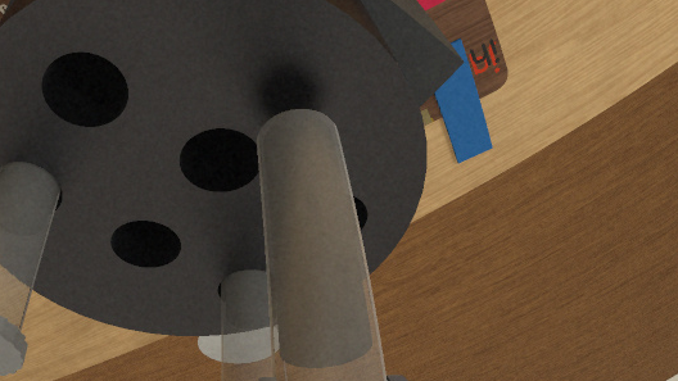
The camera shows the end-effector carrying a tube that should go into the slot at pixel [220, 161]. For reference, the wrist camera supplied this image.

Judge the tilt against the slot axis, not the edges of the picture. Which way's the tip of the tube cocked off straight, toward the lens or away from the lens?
Toward
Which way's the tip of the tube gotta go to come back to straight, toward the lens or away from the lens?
Away
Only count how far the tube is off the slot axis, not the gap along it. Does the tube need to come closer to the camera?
No.
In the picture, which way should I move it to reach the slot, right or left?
left
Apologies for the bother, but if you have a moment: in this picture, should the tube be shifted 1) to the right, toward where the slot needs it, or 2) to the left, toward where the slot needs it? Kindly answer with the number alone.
2
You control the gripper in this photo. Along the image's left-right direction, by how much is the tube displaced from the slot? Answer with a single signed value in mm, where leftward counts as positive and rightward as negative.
-24.2 mm
